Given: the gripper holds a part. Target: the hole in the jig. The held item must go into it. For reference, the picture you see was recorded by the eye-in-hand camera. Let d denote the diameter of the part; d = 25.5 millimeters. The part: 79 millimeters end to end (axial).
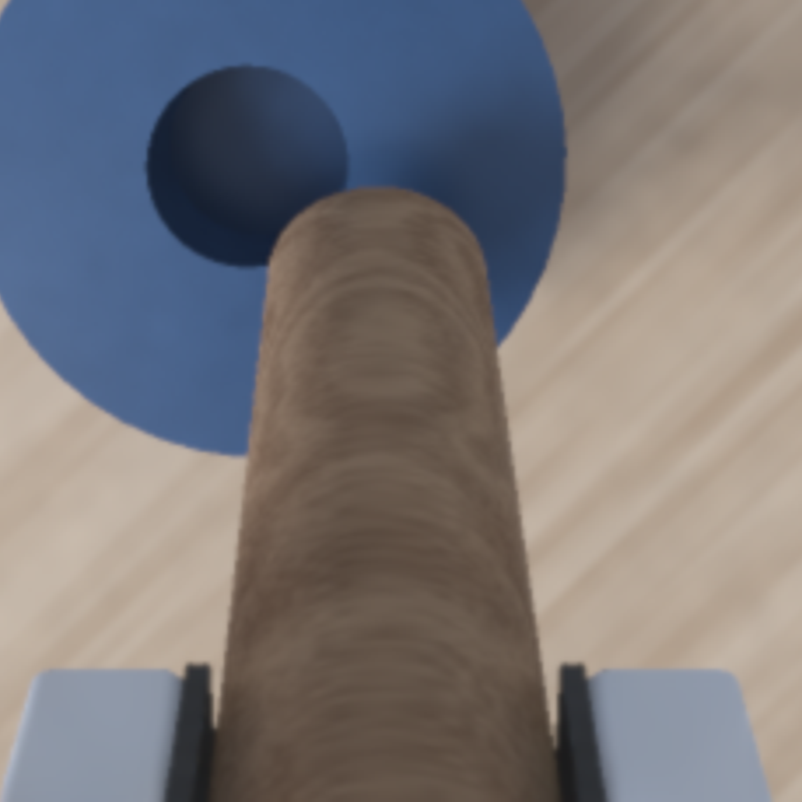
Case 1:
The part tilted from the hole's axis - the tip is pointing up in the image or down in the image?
Up
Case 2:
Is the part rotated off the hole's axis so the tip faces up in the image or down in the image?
Up
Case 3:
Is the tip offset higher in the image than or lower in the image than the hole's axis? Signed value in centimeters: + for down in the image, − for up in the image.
1.12
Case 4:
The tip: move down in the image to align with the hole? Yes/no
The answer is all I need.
No
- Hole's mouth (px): (247, 166)
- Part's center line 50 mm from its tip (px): (382, 624)
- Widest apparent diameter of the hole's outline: 203 px
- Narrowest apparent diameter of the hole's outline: 201 px
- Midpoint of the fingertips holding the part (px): (385, 750)
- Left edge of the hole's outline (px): (145, 166)
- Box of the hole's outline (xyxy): [146, 65, 348, 267]
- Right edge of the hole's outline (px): (348, 166)
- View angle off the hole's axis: 11 deg
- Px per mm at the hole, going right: 7.9
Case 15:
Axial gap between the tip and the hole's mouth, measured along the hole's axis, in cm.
Can't tell exactly when looking along the axis: probably 0.40 to 2.30 cm. A look from the side would settle it.
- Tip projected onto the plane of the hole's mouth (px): (377, 255)
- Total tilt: 20 deg
